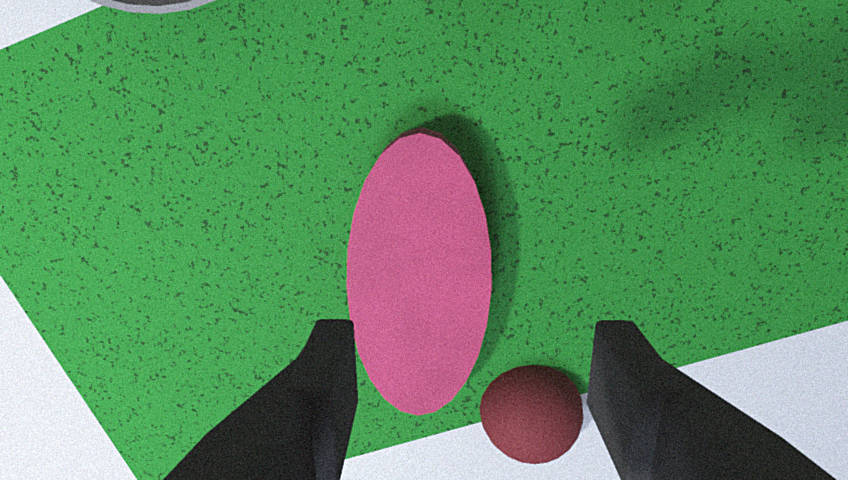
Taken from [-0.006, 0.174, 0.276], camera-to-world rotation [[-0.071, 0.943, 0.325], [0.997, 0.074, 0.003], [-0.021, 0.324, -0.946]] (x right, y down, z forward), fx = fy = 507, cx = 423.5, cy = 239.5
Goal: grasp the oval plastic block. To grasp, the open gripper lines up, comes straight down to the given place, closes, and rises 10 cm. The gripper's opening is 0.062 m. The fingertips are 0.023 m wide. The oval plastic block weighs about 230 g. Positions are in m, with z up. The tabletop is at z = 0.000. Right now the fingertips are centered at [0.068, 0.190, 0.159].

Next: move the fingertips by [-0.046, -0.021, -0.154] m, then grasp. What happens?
A finger catches its edge, and pushes it aside.
